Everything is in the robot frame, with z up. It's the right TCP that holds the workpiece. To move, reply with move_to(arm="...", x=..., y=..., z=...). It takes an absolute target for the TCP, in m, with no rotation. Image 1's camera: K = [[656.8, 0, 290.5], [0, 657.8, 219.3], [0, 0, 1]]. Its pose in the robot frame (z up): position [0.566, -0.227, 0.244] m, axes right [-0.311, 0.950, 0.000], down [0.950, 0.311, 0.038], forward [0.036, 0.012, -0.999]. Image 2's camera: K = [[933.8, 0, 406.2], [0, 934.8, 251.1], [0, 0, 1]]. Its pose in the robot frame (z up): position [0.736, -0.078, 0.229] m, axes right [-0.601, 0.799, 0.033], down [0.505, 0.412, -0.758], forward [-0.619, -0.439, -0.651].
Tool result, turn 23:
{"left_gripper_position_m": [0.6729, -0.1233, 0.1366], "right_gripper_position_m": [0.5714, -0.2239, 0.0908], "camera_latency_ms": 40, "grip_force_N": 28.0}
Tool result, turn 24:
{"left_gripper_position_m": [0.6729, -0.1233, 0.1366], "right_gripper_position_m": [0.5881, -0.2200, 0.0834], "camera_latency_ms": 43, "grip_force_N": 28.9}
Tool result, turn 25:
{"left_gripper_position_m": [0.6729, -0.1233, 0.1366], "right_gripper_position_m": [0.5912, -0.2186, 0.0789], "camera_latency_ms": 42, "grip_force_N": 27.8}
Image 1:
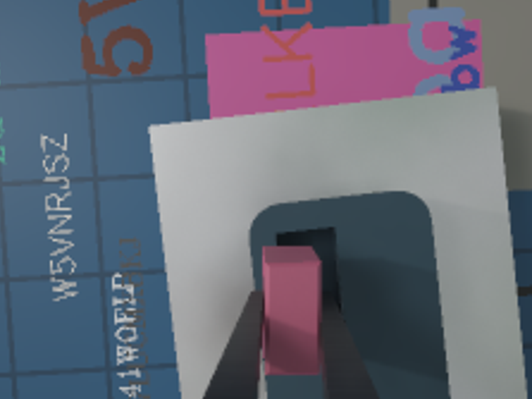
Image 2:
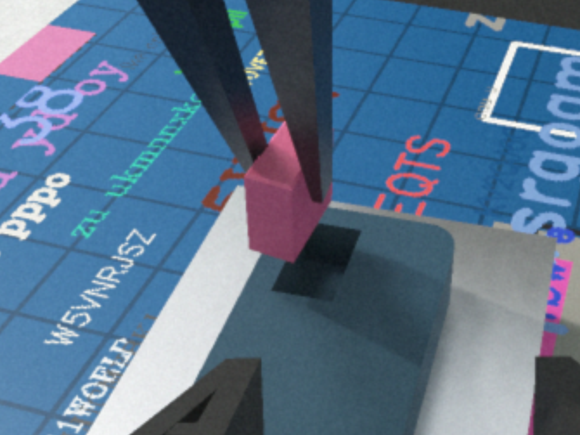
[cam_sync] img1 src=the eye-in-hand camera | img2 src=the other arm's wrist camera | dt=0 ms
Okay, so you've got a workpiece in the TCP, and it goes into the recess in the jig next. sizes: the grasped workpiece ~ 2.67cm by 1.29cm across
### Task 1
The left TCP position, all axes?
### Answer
[0.6729, -0.1233, 0.1366]
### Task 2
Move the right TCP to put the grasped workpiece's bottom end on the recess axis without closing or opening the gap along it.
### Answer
move_to(arm="right", x=0.5877, y=-0.2124, z=0.0789)
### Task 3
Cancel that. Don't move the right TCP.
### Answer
move_to(arm="right", x=0.5912, y=-0.2186, z=0.0789)
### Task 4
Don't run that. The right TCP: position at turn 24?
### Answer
[0.5881, -0.2200, 0.0834]
